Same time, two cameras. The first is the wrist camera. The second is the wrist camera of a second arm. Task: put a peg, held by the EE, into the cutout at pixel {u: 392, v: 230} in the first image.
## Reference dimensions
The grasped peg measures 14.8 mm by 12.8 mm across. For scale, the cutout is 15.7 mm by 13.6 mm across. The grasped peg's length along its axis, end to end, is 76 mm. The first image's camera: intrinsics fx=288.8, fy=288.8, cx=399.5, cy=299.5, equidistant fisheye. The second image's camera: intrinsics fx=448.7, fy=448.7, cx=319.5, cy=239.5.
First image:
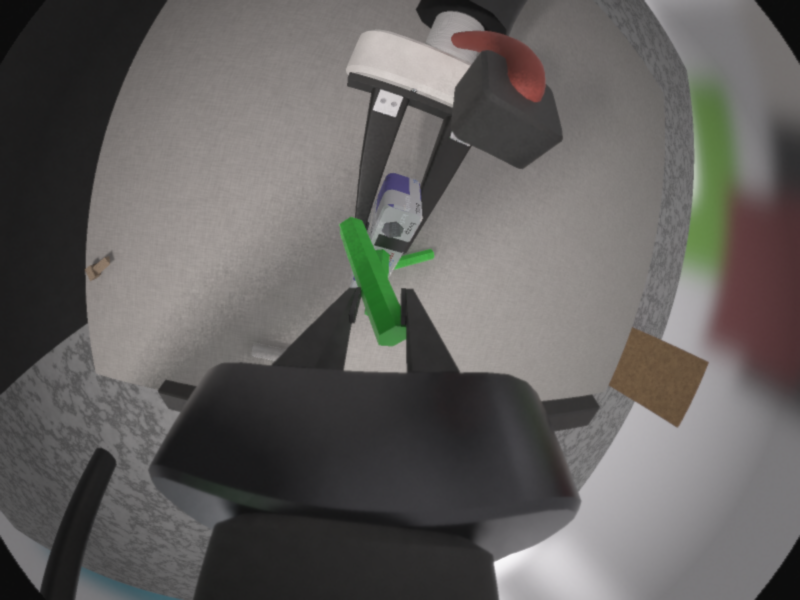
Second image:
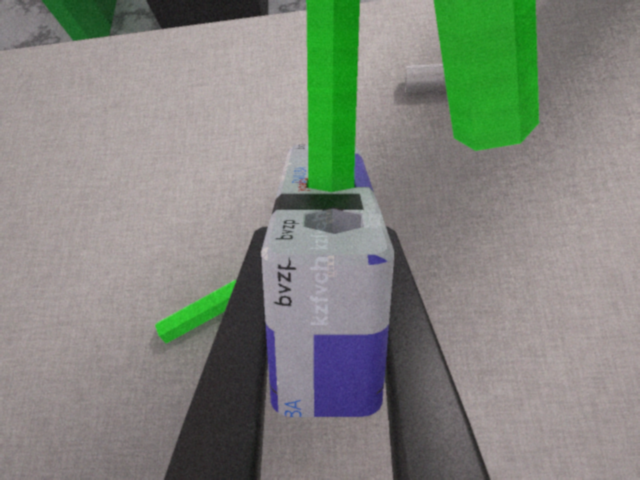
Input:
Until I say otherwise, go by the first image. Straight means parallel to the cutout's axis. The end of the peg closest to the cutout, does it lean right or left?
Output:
It leans left.
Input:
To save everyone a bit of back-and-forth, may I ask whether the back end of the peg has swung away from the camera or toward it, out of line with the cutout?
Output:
Toward
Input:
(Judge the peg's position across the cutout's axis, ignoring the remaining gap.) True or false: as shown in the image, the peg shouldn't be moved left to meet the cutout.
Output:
True
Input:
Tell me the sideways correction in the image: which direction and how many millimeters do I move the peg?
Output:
Right, 25.8 mm
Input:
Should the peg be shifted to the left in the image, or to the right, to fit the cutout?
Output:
It should be shifted to the right.
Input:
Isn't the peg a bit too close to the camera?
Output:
Yes
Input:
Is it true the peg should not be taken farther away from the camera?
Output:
No
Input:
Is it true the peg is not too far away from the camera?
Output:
Yes
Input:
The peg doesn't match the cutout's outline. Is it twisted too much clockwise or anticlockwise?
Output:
anticlockwise
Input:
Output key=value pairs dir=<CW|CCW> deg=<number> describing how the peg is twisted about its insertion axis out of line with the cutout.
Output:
dir=CCW deg=15
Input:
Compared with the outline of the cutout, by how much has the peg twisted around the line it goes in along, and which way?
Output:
Anticlockwise, 15°.
